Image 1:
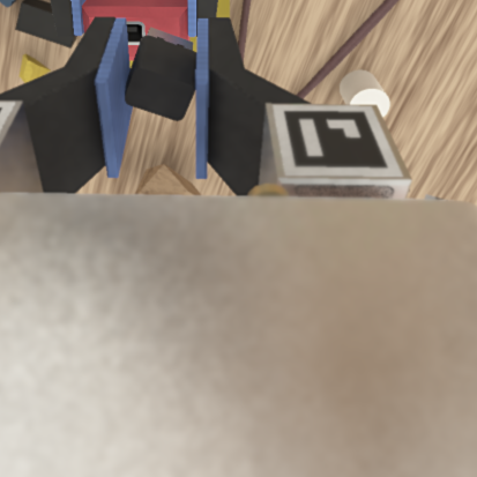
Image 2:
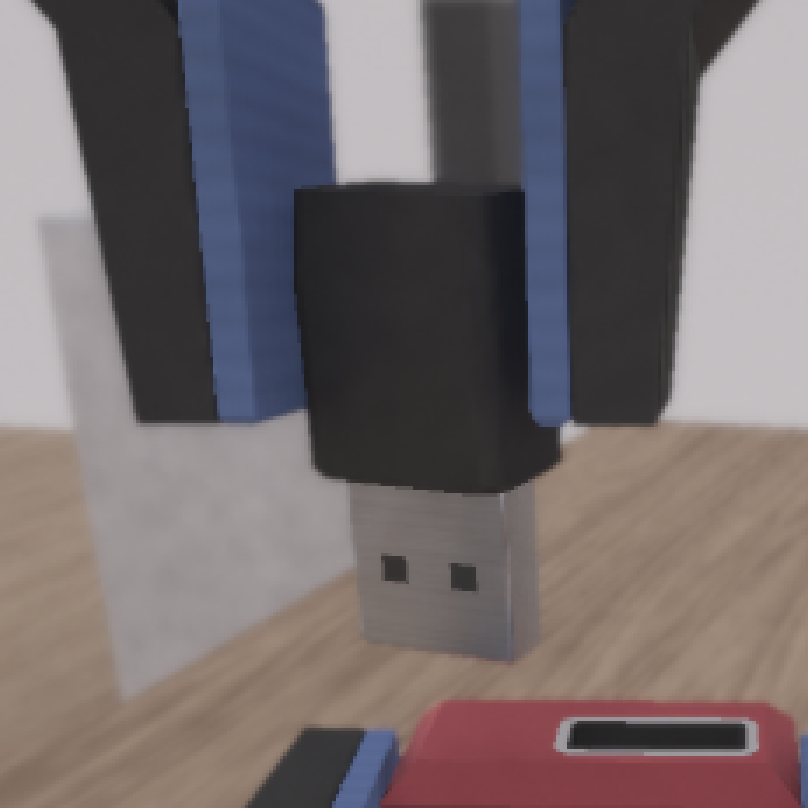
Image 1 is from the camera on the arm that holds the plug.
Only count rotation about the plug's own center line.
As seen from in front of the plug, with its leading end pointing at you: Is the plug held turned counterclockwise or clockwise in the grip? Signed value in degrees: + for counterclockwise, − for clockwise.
21
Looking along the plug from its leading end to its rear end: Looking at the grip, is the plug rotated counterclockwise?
Yes
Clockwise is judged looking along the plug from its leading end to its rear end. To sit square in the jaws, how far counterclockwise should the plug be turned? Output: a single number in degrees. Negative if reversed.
-21
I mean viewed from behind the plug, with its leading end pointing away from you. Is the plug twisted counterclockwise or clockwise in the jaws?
Clockwise
